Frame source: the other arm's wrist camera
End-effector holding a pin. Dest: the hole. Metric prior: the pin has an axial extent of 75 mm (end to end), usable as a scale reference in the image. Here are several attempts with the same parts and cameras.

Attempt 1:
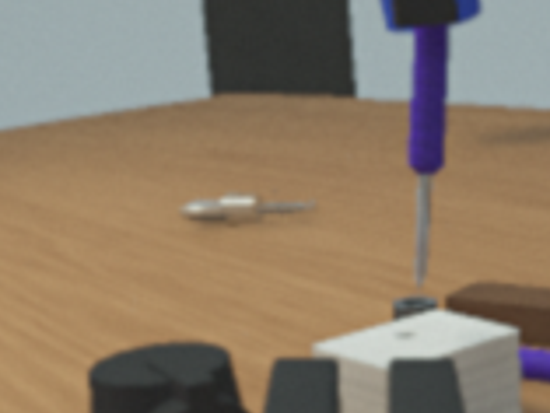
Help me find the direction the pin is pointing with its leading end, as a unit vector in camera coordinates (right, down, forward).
[-0.05, 0.98, 0.18]

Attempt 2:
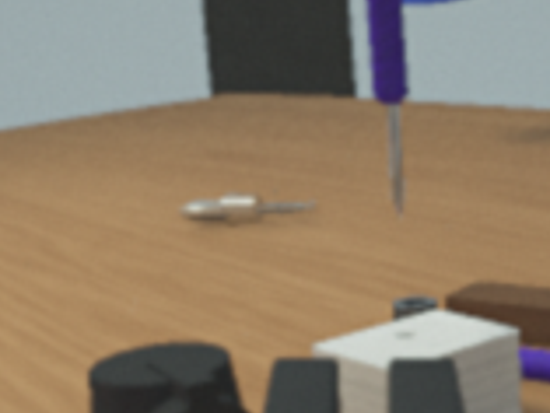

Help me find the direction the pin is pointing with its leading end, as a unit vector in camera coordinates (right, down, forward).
[0.07, 0.94, 0.33]

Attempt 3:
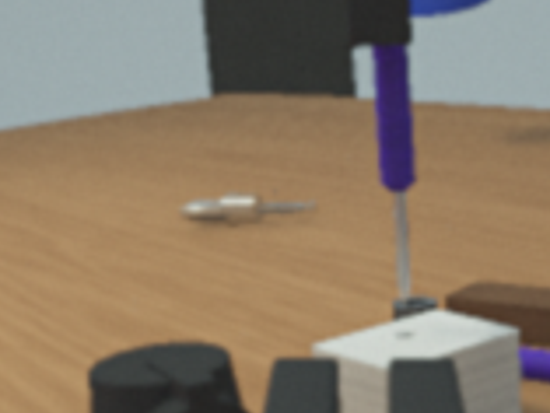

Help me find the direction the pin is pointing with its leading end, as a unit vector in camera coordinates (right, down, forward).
[0.06, 0.94, 0.33]

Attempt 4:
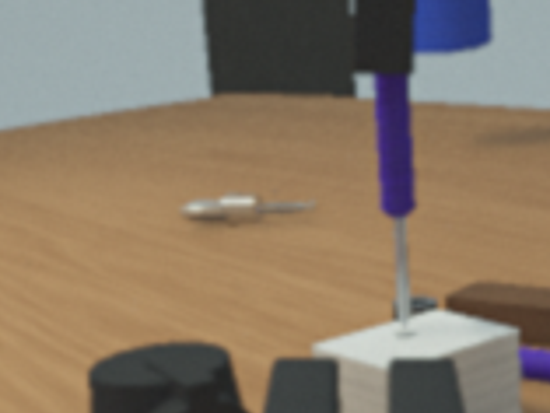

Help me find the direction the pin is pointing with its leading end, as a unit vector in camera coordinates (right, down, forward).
[0.06, 0.97, 0.23]

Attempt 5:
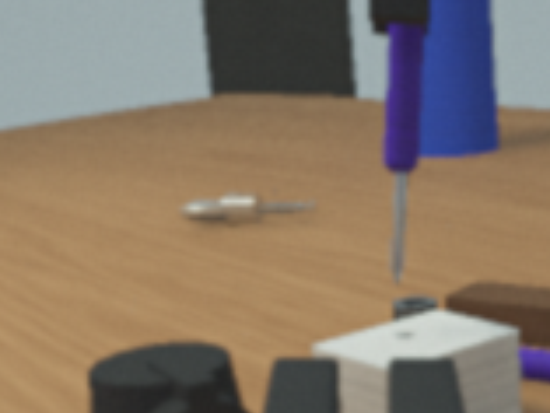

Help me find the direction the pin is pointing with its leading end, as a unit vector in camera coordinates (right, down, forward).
[-0.04, 0.99, 0.16]

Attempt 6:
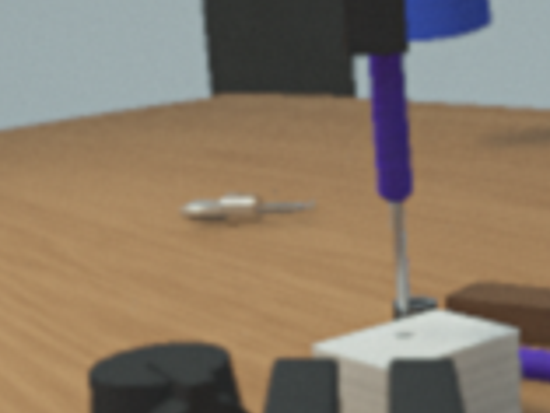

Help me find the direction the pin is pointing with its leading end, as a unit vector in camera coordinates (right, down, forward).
[0.08, 0.94, 0.33]

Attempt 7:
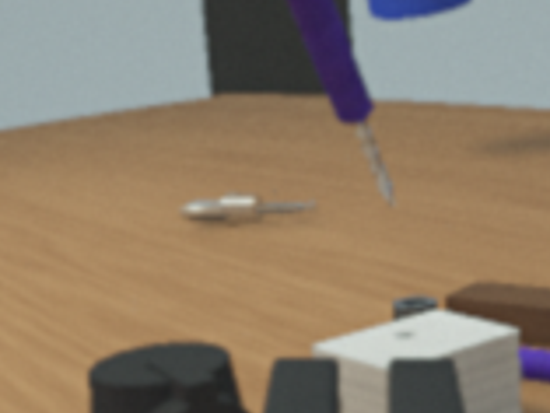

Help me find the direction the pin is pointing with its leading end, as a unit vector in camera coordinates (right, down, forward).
[0.30, 0.59, 0.75]
